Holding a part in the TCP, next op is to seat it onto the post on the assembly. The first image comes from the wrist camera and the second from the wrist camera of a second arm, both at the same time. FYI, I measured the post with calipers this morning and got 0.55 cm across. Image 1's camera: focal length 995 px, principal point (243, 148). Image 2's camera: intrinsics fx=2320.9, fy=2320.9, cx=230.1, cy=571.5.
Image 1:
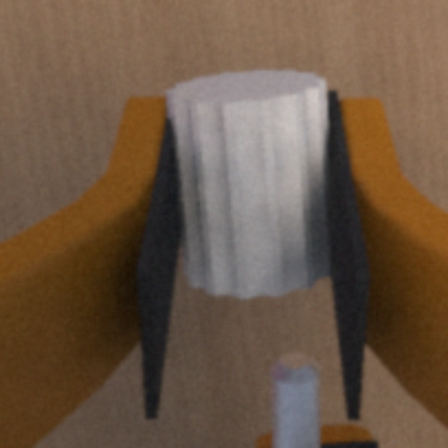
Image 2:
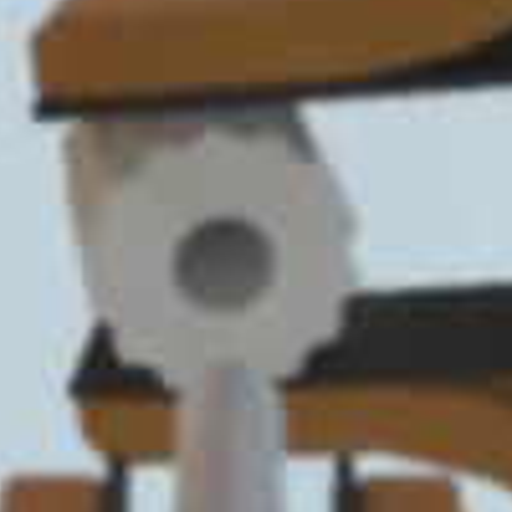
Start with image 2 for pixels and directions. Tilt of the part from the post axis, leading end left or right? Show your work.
Leading end at (224, 265)
10 mm back along its center line: (202, 205)
If it were straight, that would be at (224, 211)
The difference has a component of 21.9 px left
At about 16.66 px/mm, that's 21.9 / 16.66 = 1.3 mm
Its back end leans asin(1.3 / 10) = 7° that way, so its leading end points right
=> Right

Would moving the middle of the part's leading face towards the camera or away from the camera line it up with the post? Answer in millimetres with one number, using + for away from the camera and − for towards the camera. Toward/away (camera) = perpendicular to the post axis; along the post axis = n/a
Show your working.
Image 2: leading end at (224, 265), post at (230, 401)
Image 1: leading end at (260, 267), post at (295, 360)
Let g be the gap along the axis, d the offset away from image 2's camera, and s the offset to the right in image 2
s ≈ -0.4 mm
In image 2 it looks 7.6 mm out along the axis: 0.38 g - 0.93 d = 7.6
In image 1 it looks 9.5 mm out along the axis: 0.83 g + 0.07 d - 0.56 s = 9.5
Solving: g = 11.5 mm, d = -3.5 mm
=> 3.5
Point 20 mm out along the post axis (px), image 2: (230, 275)
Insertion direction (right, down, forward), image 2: [0.00, 0.45, -0.90]
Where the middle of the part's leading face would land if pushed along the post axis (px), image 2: (223, 338)
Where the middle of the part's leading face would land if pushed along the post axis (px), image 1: (262, 360)

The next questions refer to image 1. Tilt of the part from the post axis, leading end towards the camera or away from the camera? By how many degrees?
7° towards

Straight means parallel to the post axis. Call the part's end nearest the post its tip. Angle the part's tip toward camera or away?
away

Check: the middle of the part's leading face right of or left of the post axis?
Left

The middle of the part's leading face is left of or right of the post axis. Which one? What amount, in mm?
3.5 mm left
